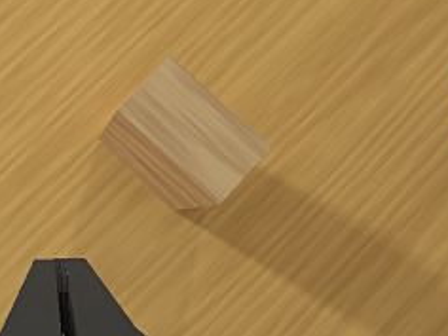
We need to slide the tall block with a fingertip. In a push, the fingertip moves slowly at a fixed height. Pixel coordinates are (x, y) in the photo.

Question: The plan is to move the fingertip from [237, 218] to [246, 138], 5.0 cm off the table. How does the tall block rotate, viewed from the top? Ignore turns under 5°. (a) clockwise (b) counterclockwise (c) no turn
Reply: b
